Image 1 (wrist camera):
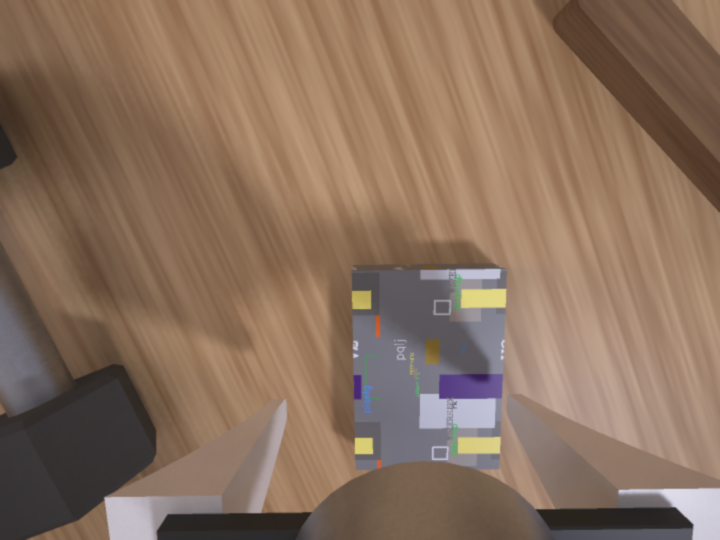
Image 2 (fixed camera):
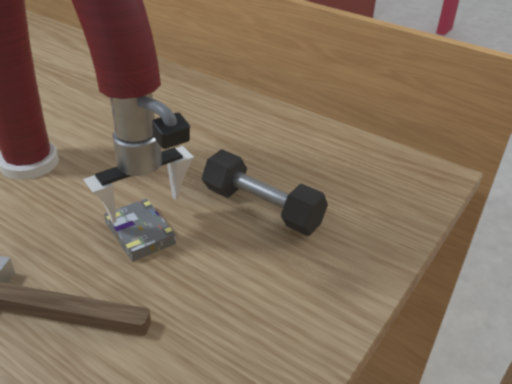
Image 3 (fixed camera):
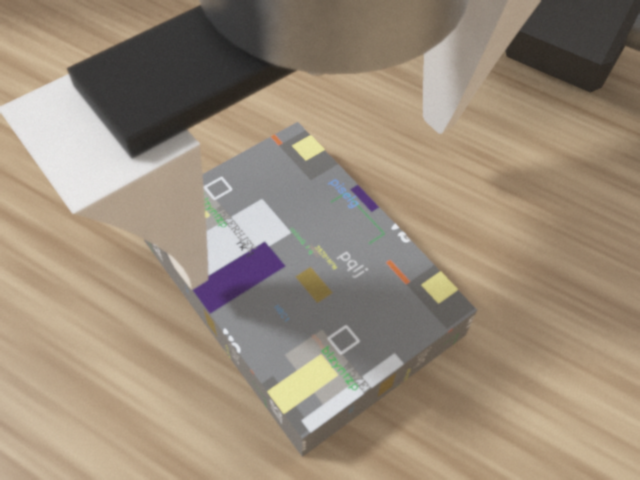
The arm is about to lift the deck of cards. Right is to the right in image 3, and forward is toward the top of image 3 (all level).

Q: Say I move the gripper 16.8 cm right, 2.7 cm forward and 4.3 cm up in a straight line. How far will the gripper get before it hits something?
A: All the way
